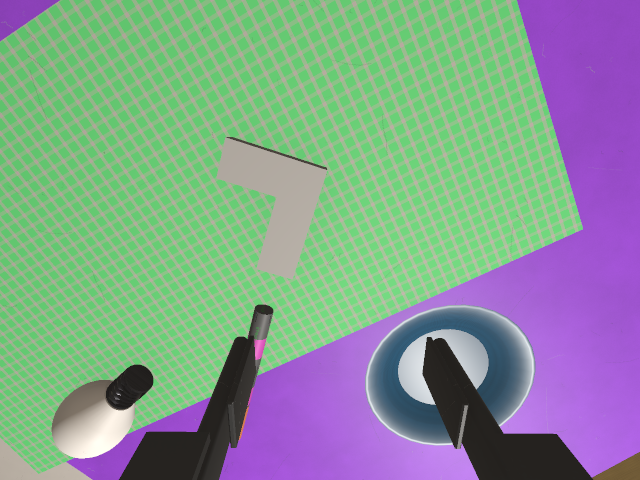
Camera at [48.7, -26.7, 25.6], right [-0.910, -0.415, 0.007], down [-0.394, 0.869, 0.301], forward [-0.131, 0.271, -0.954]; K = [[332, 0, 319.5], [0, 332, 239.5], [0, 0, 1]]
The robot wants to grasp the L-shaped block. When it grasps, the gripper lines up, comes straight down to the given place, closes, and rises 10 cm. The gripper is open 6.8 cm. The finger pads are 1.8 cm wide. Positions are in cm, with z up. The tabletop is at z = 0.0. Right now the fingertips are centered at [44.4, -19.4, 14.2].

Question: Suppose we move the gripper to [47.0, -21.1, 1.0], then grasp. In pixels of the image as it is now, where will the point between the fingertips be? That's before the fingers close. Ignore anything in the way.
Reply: [307, 215]

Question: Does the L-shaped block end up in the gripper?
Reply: Yes
